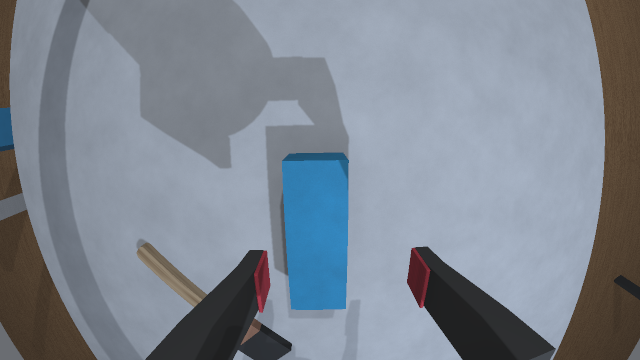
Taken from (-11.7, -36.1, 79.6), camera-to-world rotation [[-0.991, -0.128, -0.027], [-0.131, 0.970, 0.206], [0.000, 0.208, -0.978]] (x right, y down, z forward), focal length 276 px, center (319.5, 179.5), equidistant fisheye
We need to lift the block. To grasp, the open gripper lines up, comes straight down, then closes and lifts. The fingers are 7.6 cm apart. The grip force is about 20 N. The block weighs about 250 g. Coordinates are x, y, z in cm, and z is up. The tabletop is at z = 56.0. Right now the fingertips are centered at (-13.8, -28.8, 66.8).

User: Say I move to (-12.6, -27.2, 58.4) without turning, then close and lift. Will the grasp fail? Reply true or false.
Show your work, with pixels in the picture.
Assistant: Open fingertips: (271, 232) and (362, 231)
Their height above the table: 2.4 cm
Way in: clear.
The fingers overlap it by 2.4 cm from their tips.
Width at the pads: 4.5 cm
Once gripped, the pads press on it head-on.
Weight: about 250 g
Center of mass: (317, 232), 0.1 cm horizontally from the middle of where it's gripped
The pads can hold that.
Answer: false

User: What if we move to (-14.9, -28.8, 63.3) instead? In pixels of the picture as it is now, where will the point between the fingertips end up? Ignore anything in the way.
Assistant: (353, 243)

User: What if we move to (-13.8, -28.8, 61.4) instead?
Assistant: (335, 230)

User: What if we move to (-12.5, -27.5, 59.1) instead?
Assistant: (314, 232)

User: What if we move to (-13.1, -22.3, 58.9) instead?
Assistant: (314, 285)
